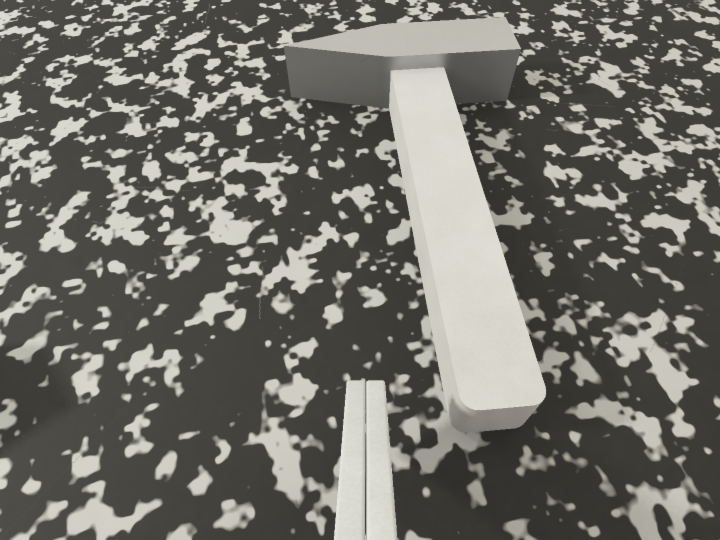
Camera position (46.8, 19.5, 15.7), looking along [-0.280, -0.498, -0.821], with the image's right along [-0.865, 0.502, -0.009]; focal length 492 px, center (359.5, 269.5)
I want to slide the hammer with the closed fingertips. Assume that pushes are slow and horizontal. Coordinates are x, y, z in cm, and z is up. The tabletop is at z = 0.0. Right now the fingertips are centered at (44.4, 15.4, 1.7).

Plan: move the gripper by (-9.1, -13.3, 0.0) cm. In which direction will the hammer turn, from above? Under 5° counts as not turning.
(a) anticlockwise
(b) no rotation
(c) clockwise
b
